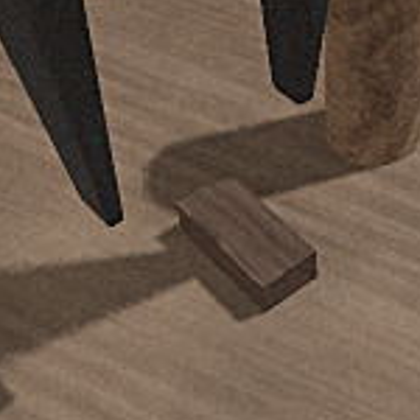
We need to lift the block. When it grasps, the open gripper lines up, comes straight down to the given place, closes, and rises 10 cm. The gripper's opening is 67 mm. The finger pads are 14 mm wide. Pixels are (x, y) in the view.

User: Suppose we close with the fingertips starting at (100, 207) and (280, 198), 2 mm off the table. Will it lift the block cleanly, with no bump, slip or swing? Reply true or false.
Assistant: false
